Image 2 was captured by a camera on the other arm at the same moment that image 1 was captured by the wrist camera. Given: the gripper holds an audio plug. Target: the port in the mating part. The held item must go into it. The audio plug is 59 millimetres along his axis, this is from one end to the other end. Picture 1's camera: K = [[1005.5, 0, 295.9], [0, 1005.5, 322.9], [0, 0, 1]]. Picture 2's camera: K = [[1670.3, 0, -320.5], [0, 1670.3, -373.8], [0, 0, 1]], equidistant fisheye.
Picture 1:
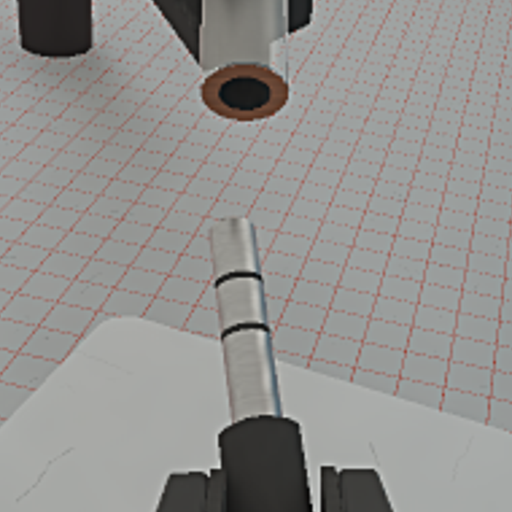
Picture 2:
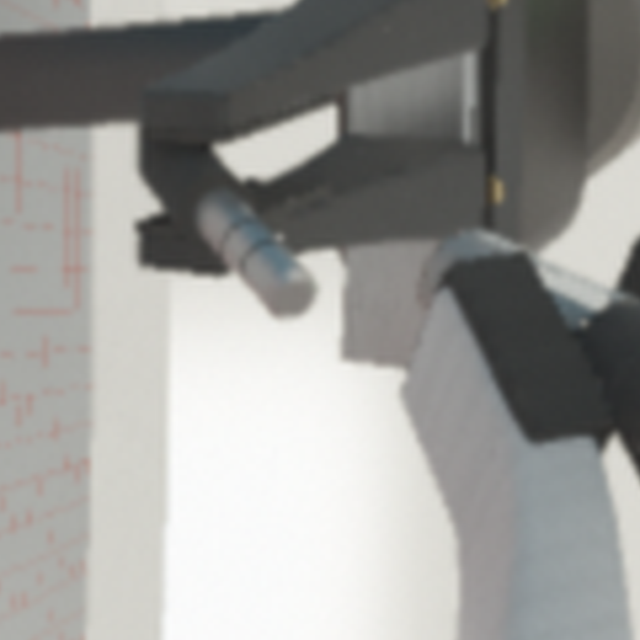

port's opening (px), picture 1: (244, 93)
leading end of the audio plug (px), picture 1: (231, 225)
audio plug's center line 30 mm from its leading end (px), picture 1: (259, 432)
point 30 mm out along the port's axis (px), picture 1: (245, 308)
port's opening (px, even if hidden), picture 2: (465, 281)
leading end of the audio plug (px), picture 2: (294, 298)
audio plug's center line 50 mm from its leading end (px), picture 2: (175, 164)
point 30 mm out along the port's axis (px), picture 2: (358, 224)
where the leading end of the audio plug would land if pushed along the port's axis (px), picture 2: (325, 321)
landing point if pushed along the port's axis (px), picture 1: (231, 167)
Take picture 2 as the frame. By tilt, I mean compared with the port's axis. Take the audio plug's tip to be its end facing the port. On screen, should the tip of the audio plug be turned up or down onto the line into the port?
up
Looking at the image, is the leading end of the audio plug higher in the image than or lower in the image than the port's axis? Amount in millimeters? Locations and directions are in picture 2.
lower, 2.5 mm
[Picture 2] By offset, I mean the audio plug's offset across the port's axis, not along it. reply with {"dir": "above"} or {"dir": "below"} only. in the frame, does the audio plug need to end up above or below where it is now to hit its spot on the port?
{"dir": "above"}
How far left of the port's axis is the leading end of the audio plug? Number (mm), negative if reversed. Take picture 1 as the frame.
1.8
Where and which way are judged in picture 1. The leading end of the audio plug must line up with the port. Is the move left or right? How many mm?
right, 1.8 mm
